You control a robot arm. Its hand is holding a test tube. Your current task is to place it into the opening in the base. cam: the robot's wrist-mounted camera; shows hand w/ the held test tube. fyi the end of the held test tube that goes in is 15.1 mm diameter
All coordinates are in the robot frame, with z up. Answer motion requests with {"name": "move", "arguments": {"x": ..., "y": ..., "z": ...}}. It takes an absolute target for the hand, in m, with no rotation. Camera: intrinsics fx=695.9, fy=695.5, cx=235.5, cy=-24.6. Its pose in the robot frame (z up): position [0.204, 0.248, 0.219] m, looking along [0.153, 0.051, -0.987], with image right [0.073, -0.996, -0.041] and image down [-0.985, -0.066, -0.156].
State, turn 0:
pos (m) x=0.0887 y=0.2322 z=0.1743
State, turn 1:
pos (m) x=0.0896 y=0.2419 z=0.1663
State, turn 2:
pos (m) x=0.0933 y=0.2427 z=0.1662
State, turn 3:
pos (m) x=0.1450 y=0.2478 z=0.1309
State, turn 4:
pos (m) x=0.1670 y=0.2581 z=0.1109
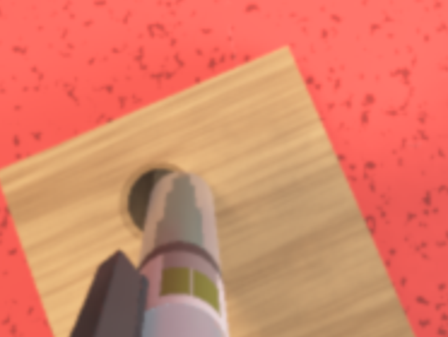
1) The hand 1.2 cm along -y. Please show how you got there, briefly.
Now at x=0.1670 y=0.2581 z=0.1109
Move by x=0.0000 y=-0.0120 z=0.0000
x: 0.1670 + 0.0000 = 0.1670
y: 0.2581 - 0.0120 = 0.2461
z: 0.1109 + 0.0000 = 0.1109
Answer: {"name": "move", "arguments": {"x": 0.1670, "y": 0.2461, "z": 0.1109}}
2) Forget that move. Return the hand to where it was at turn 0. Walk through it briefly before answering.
Now at x=0.1670 y=0.2581 z=0.1109
Move by x=-0.0783 y=-0.0259 z=0.0634
x: 0.1670 - 0.0783 = 0.0887
y: 0.2581 - 0.0259 = 0.2322
z: 0.1109 + 0.0634 = 0.1743
Answer: {"name": "move", "arguments": {"x": 0.0887, "y": 0.2322, "z": 0.1743}}
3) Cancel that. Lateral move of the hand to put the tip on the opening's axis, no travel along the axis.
{"name": "move", "arguments": {"x": 0.1657, "y": 0.2637, "z": 0.1109}}
